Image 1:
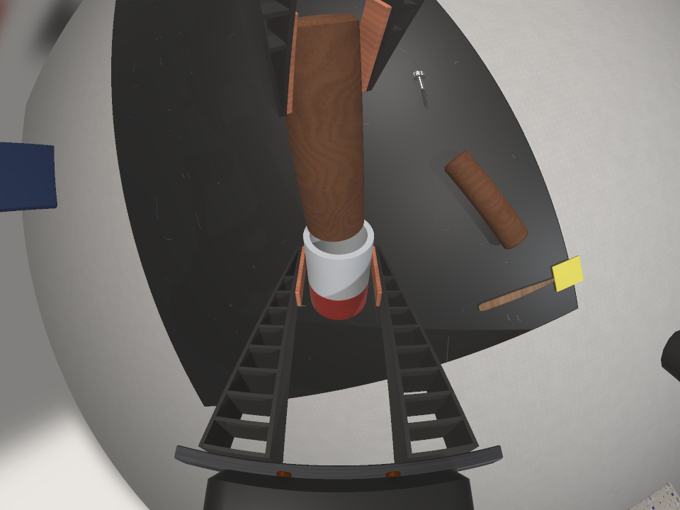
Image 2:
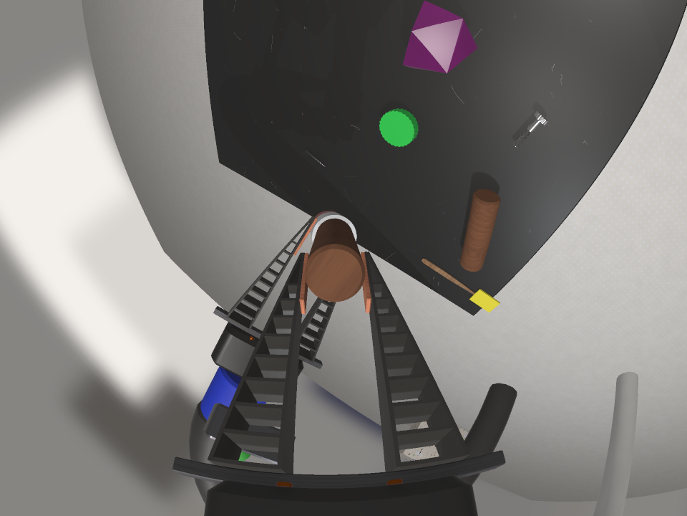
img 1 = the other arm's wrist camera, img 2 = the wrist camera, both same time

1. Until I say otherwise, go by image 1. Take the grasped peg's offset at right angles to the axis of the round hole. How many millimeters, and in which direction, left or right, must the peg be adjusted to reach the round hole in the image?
1.8 mm, right
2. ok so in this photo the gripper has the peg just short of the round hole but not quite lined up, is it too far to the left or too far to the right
too far to the left
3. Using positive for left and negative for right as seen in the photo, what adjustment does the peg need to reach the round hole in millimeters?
-1.8 mm
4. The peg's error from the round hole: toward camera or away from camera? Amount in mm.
Away from camera, 1.3 mm.
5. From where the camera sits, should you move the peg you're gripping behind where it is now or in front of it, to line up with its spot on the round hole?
In front
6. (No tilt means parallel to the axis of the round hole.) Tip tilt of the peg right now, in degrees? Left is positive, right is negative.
-3.9°
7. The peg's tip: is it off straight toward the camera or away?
Away, by 5.2°.
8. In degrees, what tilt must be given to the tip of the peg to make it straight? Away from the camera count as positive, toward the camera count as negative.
-5.2°
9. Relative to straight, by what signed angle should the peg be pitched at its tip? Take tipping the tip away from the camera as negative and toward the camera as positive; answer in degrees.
+5.2°
